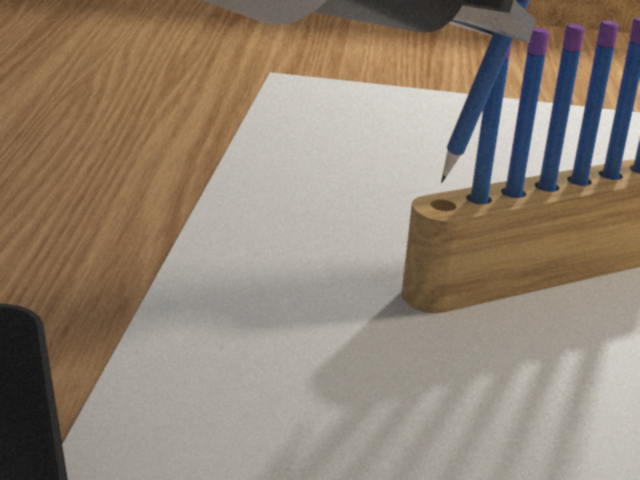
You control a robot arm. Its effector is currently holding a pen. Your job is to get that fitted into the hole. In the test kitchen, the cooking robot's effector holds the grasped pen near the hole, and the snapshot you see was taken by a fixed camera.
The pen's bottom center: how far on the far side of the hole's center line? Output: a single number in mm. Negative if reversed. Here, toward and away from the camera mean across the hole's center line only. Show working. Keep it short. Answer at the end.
Bottom at (441, 182), hole at (443, 205)
Gap along the axis ≈ 12.8 mm
Pushed straight in, it lands at (438, 206)
Its miss has a component of 2.0 px to the near side
Scale that way ≈ 0.89 px/mm
Offset = 2.0 / 0.89 = 2.2 mm
Final answer: -2.2
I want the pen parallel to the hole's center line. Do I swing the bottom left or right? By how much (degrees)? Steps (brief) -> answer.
Bottom at (441, 182)
50 mm back along its center line: (476, 99)
If it were straight, that would be at (454, 82)
The difference has a component of 24.0 px right
At about 2.24 px/mm, that's 24.0 / 2.24 = 10.7 mm
Its tail end leans asin(10.7 / 50) = 12° that way, so its bottom points left
Final answer: Right, 12 degrees
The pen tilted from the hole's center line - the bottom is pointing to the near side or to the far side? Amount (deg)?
Far side, 13 degrees
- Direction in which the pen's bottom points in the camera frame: [-0.24, 0.71, 0.66]
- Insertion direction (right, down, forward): [-0.06, 0.88, 0.47]
